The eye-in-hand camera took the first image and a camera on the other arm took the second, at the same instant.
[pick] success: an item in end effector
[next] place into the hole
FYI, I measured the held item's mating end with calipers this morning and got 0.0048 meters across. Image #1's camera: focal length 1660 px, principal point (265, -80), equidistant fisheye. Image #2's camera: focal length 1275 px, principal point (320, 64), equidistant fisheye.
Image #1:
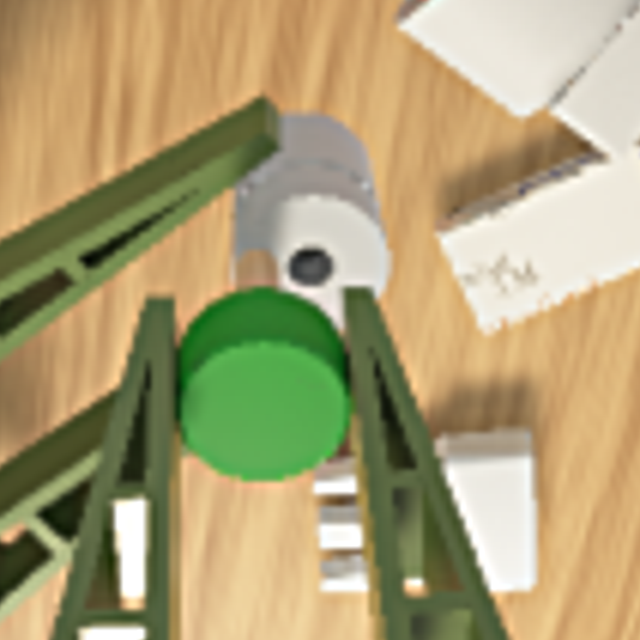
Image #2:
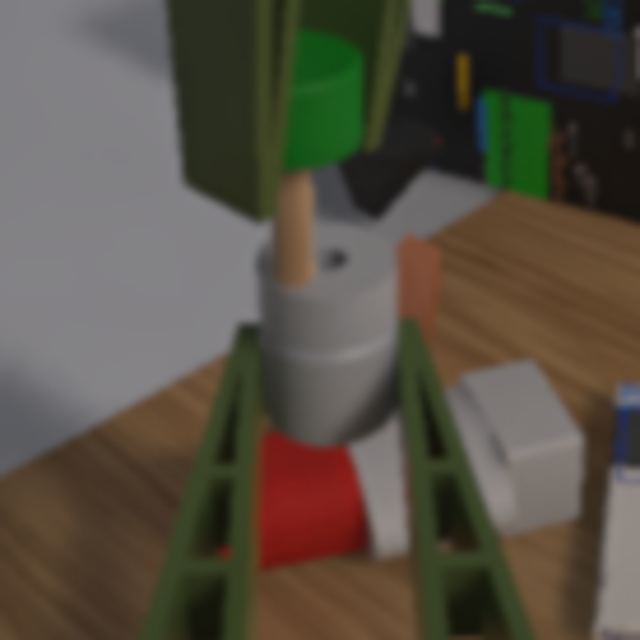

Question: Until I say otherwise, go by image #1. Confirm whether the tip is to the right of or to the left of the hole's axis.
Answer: left

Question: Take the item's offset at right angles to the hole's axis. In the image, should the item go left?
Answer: No
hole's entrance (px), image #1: (311, 267)
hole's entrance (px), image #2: (326, 259)
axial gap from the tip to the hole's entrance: 0.2 mm
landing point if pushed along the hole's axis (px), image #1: (257, 266)
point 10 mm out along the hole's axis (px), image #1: (316, 314)
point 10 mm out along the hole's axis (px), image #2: (324, 186)
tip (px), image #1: (257, 267)
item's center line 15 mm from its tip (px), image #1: (260, 339)
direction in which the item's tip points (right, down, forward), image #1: [-0.03, -0.28, 0.96]
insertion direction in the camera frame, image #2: [0.02, 0.91, 0.41]
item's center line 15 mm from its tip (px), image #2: (289, 166)
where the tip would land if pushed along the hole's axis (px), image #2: (294, 279)
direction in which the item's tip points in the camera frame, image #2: [0.02, 0.91, 0.41]
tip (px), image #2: (294, 278)
